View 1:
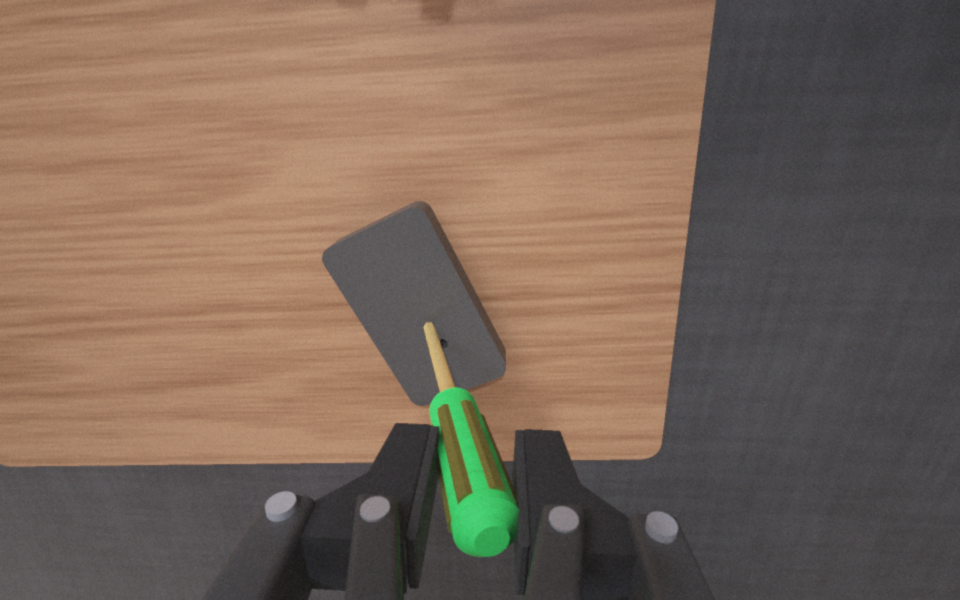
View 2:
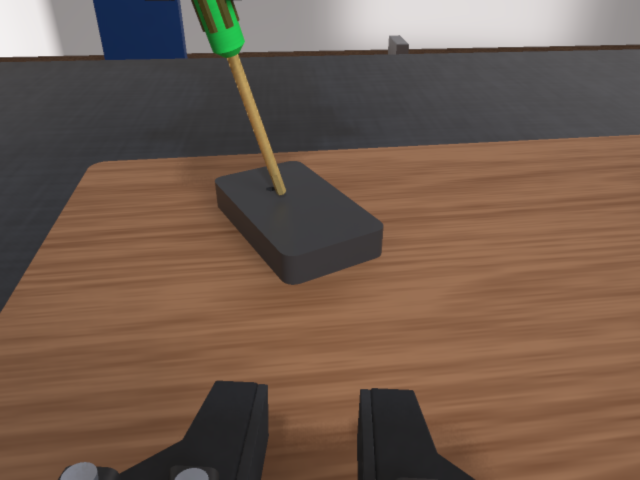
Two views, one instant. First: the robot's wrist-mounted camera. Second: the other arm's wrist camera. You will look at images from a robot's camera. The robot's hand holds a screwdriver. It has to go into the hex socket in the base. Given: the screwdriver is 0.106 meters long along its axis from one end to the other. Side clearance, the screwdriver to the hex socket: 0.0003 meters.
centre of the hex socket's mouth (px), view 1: [442, 343]
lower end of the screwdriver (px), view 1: [429, 326]
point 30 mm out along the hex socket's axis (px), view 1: [430, 387]
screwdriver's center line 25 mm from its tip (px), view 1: [436, 351]
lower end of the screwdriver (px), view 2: [281, 192]
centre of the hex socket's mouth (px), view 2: [271, 188]
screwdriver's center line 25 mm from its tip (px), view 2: [262, 141]
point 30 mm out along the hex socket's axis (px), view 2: [267, 121]
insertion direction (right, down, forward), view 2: [0.00, 0.86, 0.51]
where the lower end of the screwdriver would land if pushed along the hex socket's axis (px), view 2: [281, 197]
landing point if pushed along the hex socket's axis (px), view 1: [429, 324]
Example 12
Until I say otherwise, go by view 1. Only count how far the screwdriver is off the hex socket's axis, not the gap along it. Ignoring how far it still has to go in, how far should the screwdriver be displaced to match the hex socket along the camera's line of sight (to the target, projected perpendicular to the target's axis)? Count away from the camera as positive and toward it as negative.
+6.8 mm
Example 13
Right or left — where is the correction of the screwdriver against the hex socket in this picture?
Right
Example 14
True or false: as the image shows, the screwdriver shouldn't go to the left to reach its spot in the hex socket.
True
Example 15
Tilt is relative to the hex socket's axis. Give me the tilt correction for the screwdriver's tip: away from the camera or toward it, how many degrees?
Toward the camera, 11°
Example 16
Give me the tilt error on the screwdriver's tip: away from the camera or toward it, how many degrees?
Away from the camera, 11°
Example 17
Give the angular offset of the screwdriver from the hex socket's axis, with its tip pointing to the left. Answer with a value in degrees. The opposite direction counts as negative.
12
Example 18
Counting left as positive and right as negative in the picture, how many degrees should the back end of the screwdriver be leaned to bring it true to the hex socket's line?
12°
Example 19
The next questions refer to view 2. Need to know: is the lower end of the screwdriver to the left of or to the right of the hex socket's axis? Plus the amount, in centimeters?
right, 0.42 cm
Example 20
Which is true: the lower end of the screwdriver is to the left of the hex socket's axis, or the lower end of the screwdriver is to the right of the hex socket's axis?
right
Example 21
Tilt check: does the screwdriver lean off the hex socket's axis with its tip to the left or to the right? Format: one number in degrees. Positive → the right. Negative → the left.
15
